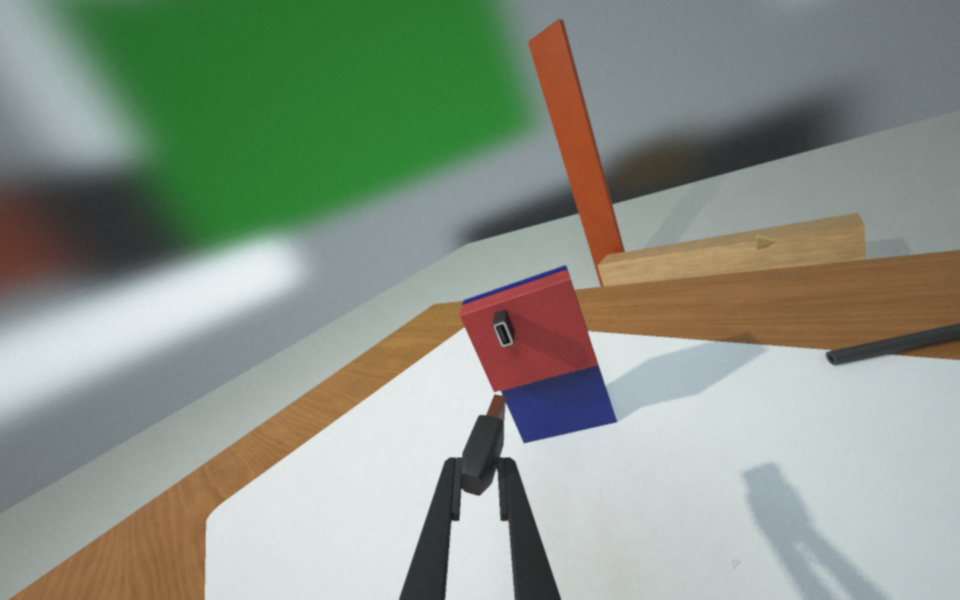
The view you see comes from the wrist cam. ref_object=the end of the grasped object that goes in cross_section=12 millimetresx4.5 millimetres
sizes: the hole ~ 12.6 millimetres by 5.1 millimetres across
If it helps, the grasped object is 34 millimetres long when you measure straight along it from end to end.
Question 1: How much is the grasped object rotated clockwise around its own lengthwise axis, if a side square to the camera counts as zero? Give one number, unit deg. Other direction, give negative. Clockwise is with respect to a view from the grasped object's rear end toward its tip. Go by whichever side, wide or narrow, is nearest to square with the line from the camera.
-15

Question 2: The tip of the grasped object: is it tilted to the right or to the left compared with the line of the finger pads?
right

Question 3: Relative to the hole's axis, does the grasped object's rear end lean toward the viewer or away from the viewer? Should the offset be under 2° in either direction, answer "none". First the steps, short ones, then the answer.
Tip at (499, 406)
30 mm back along its center line: (475, 473)
If it were straight, that would be at (494, 470)
The difference has a component of 7.5 px away from the viewer
At about 2.45 px/mm, that's 7.5 / 2.45 = 3.1 mm
Its rear end leans asin(3.1 / 30) = 6° that way, so its tip points toward the viewer
Answer: away

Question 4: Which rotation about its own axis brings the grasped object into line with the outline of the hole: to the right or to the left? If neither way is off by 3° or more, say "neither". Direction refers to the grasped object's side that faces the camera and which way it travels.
left

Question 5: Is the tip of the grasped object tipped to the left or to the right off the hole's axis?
right

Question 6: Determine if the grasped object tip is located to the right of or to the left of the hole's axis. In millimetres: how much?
1.4 mm right

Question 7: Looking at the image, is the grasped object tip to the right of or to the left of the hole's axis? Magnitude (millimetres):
1.4 mm right

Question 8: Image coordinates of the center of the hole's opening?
(503, 334)

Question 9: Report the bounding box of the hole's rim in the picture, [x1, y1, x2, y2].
[494, 323, 511, 345]

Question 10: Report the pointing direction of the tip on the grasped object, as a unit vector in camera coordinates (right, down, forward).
[0.30, -0.42, 0.86]

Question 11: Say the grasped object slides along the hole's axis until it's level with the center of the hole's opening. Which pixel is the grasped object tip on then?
(505, 335)
